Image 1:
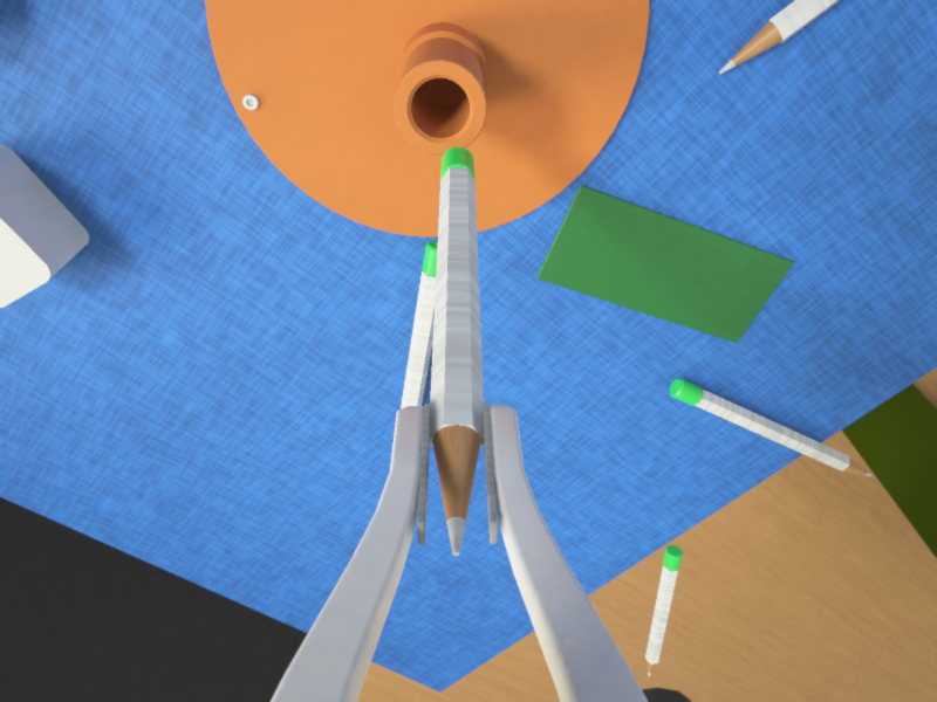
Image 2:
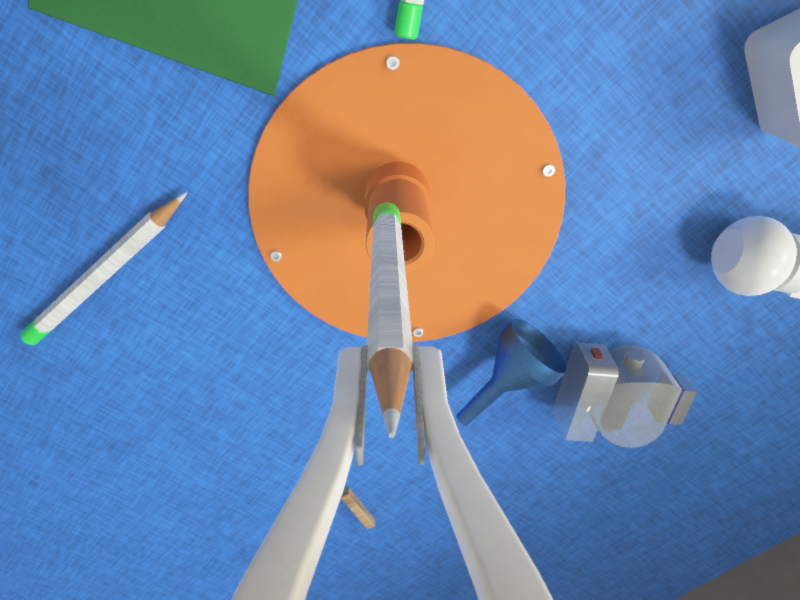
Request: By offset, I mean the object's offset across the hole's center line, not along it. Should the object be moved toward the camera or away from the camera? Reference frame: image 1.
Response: toward the camera
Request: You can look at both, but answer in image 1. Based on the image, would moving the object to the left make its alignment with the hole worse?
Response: No
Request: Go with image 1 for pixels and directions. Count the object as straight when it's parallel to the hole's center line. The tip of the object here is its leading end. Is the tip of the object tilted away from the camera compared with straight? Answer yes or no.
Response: no
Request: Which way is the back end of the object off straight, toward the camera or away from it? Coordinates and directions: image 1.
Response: Away from the camera, by 7°.
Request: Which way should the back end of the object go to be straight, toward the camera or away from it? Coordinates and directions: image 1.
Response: Toward the camera, by 7°.
